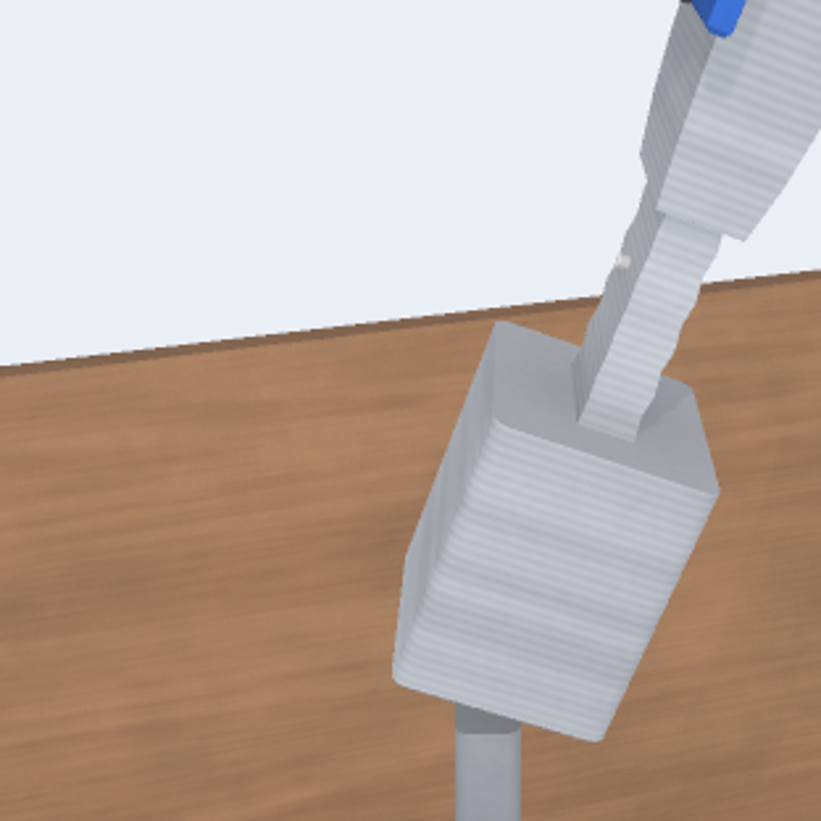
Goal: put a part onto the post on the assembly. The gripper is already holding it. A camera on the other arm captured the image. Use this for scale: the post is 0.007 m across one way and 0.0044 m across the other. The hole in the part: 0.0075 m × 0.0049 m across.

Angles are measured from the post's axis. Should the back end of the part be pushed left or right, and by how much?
Left, 20°
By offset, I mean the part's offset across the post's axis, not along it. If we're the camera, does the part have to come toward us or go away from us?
away from us
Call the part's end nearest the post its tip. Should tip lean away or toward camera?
toward
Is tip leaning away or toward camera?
away
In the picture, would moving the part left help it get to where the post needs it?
Yes
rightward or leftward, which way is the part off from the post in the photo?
rightward
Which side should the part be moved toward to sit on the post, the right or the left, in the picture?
left
